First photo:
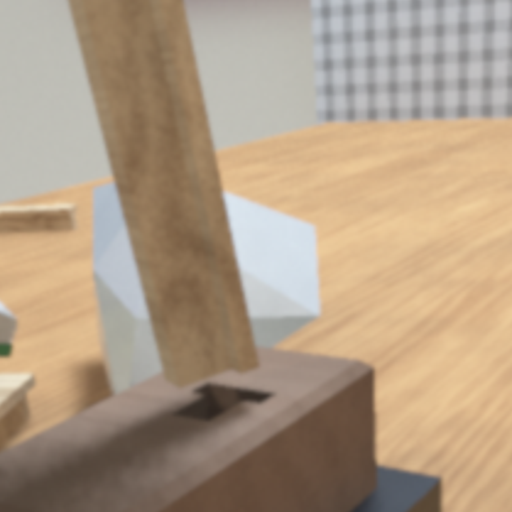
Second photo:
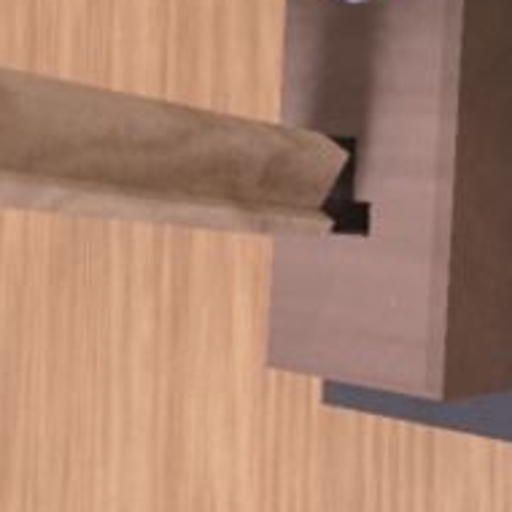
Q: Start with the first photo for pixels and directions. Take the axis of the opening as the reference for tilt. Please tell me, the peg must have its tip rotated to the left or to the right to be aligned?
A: To the left.
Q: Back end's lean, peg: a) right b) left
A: b
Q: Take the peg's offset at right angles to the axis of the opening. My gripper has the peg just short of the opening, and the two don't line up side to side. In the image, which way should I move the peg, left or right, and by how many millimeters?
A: Right, 0.8 mm
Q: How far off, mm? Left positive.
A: 0.8 mm
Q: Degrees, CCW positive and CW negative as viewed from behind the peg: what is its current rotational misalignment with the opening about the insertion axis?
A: -29°
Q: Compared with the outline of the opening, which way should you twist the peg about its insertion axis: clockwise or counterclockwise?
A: Twist it counterclockwise.
